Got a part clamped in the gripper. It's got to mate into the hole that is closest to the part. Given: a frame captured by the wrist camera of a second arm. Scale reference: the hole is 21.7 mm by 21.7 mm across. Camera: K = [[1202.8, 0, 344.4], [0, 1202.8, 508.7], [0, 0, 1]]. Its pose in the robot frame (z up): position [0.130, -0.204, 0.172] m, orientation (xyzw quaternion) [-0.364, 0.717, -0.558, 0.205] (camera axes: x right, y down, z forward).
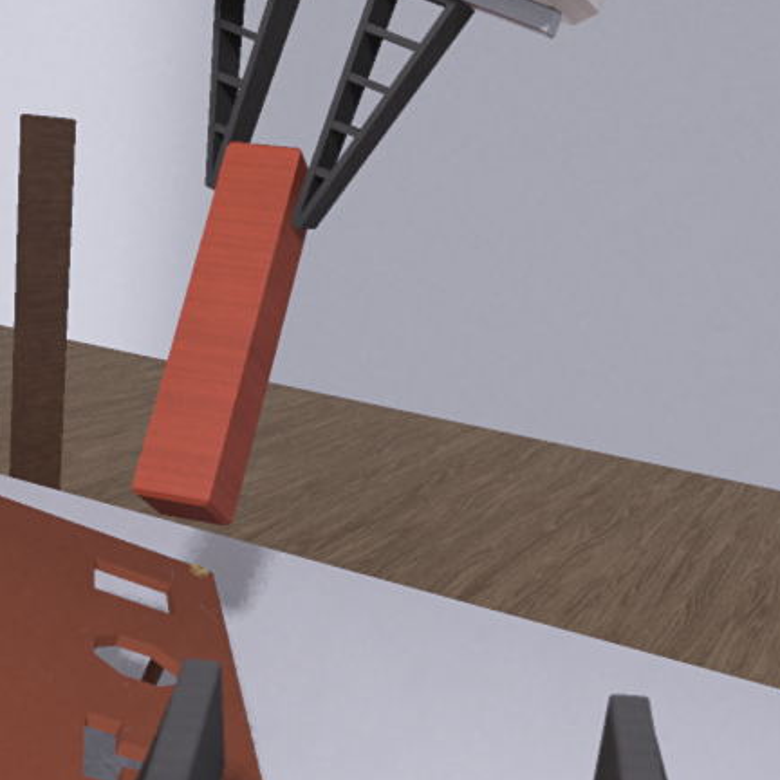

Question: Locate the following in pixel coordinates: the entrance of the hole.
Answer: (134, 585)
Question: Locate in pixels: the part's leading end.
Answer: (181, 510)
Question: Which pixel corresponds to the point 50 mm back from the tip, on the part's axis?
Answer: (229, 333)
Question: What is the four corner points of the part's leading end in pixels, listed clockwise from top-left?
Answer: (136, 494), (204, 506), (225, 526), (160, 514)
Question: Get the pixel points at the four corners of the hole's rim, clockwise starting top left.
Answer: (95, 557), (170, 584), (175, 615), (94, 587)
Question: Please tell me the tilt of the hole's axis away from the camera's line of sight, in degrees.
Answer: 71°
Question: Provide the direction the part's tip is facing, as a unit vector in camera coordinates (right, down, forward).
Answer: [-0.22, 0.95, -0.24]
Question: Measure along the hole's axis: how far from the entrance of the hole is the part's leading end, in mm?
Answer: 24.1 mm
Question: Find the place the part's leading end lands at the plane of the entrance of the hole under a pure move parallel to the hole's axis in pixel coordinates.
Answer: (146, 592)
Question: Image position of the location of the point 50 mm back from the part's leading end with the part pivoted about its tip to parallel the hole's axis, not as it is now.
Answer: (259, 332)
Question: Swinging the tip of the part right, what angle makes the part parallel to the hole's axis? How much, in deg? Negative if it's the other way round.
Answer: -8
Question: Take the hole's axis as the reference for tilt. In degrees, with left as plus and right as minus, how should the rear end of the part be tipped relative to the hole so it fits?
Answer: -8°
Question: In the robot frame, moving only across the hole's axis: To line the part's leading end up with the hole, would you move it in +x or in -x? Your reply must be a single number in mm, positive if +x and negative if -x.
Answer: 2.8
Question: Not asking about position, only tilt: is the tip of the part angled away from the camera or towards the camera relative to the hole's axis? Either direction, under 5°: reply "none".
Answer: Towards
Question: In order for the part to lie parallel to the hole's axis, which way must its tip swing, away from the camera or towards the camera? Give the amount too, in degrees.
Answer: Away, 27°
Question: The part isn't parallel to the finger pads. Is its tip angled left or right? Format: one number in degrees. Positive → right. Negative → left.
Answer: 17
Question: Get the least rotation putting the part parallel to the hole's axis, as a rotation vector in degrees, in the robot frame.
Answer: [-10, -25, -9]
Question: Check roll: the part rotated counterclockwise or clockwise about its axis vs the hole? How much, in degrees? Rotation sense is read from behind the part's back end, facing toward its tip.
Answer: Clockwise, 32°
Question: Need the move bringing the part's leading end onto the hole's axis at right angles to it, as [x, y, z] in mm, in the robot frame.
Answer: [2.8, 1.9, 1.0]
